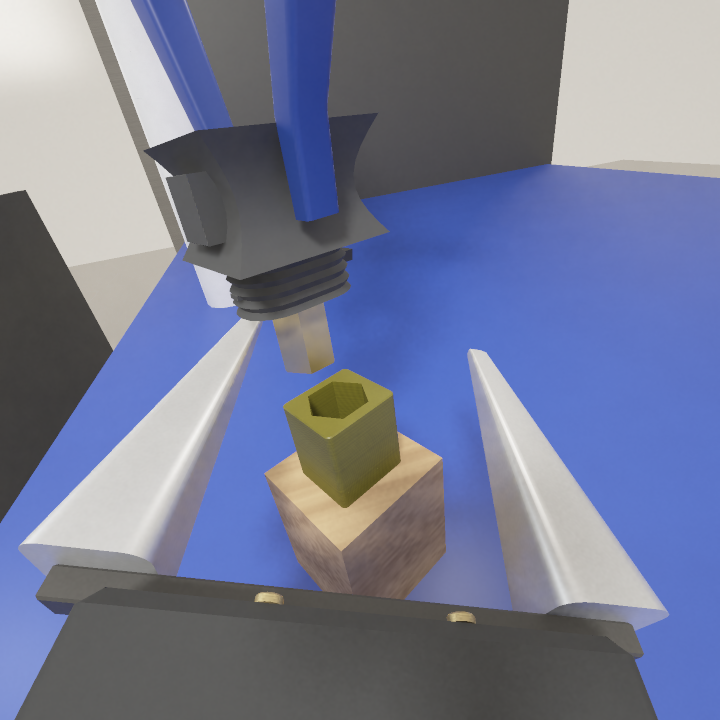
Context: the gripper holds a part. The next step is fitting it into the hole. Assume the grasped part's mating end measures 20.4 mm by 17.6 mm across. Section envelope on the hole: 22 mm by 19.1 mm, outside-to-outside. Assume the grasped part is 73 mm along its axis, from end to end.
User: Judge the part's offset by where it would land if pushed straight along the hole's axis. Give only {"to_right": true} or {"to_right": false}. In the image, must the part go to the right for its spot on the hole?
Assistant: {"to_right": true}
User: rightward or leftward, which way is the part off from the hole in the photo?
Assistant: leftward
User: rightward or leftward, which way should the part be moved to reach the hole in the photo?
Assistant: rightward
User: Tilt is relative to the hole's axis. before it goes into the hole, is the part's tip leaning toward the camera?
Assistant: yes
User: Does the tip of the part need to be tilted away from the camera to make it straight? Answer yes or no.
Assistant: yes
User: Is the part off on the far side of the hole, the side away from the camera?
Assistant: Yes
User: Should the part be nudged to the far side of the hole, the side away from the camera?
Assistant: No
